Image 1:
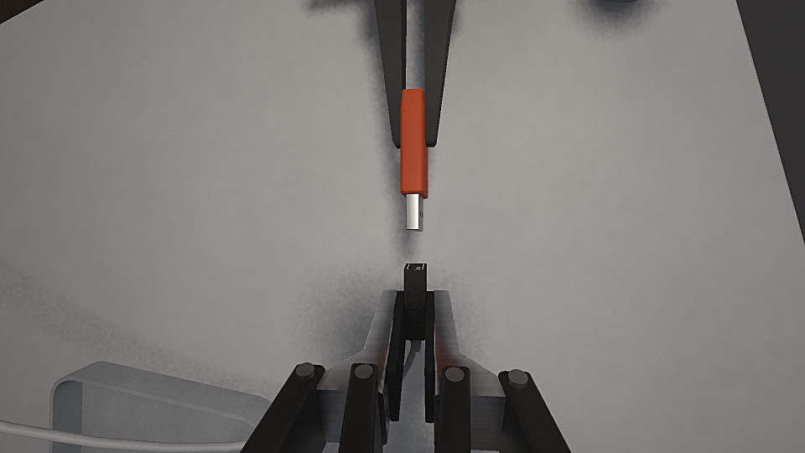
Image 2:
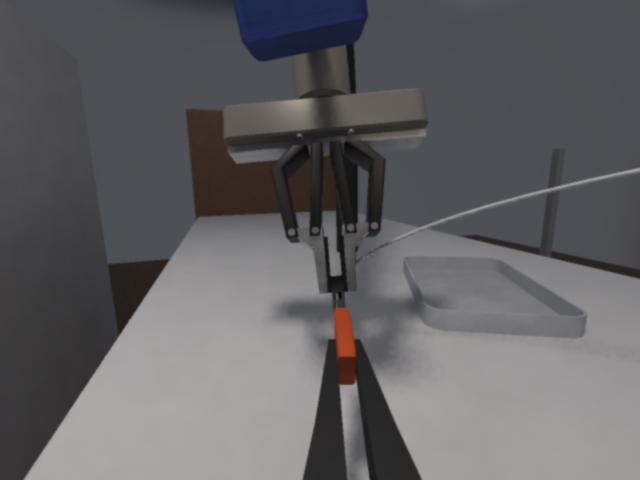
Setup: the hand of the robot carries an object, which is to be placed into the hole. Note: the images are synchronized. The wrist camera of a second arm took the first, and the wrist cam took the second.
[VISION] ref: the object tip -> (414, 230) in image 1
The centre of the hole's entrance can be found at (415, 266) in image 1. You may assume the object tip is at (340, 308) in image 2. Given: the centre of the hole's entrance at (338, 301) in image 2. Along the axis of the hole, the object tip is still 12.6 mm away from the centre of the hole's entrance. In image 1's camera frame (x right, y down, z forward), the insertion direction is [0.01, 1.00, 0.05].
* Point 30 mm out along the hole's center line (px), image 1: (415, 180)
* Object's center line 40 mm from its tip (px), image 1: (414, 116)
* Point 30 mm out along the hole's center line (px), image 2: (341, 327)
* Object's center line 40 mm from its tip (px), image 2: (345, 359)
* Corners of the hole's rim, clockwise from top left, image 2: (334, 291), (342, 291), (343, 310), (335, 310)
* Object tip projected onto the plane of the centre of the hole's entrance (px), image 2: (338, 298)
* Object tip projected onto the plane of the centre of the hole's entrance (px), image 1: (414, 267)
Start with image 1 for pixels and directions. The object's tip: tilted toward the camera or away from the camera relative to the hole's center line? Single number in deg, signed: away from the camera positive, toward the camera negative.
-6
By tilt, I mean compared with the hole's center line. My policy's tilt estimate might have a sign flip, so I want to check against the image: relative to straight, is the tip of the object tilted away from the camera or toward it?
The tip is tilted toward the camera.
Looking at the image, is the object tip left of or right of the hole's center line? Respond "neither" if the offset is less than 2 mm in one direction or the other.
neither
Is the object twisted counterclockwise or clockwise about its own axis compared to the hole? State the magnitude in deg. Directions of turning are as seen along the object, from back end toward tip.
Clockwise, 5 degrees
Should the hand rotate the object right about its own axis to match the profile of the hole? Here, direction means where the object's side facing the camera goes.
Yes
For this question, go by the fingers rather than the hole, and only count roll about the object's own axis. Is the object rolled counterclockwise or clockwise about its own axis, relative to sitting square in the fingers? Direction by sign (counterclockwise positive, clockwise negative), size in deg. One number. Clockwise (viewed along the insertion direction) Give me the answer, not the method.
0
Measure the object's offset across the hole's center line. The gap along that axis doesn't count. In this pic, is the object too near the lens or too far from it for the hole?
Too near
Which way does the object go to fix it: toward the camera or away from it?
Away from the camera, 1.6 mm.
